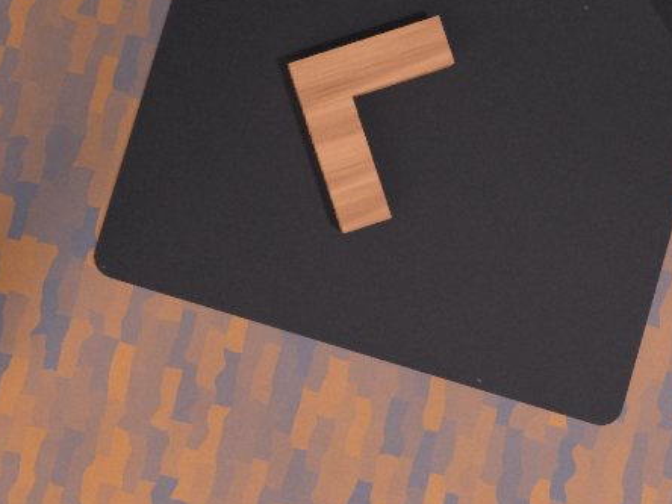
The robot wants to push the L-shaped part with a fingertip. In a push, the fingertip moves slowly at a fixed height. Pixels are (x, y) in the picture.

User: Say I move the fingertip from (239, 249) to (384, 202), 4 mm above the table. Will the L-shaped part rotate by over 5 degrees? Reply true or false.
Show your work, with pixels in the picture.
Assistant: In the picture, it goes mostly right.
The center of mass is at (359, 109).
The push's line passes below the center of mass.
Pushing right, below the center of mass, turns it counterclockwise.
Answer: true
